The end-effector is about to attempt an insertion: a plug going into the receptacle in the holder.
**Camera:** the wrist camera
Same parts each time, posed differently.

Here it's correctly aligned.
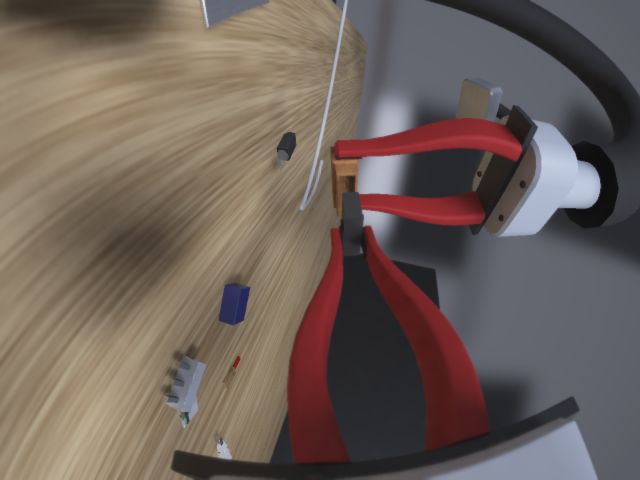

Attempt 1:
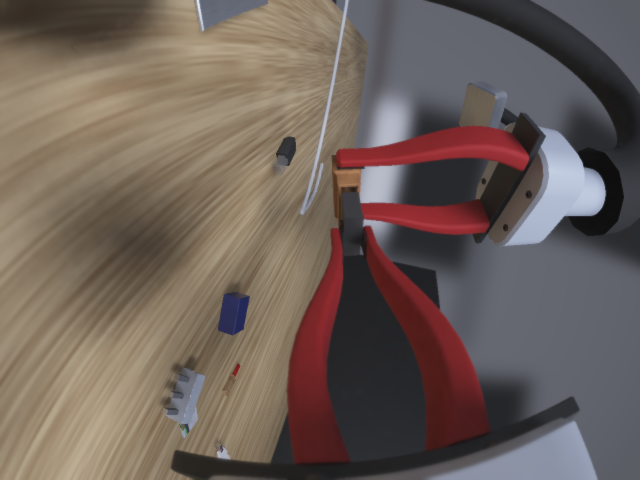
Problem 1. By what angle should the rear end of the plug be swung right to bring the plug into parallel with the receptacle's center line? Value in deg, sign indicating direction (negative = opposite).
0

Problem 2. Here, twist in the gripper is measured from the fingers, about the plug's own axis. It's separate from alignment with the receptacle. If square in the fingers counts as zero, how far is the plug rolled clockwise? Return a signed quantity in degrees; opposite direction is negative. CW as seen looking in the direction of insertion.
0

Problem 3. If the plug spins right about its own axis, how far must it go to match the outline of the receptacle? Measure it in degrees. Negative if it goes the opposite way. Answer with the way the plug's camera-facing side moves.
0

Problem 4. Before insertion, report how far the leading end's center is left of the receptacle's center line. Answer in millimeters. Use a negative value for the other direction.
0.1
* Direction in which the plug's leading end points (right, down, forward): [-0.05, -0.83, 0.56]
